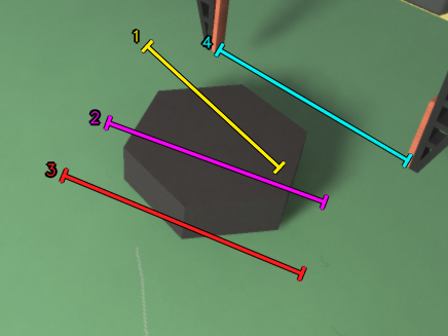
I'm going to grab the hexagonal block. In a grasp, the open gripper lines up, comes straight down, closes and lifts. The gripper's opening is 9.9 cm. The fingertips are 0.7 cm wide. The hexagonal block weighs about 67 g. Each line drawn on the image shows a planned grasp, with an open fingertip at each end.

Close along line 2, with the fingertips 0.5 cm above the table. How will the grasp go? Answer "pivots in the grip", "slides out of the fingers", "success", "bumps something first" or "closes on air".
success
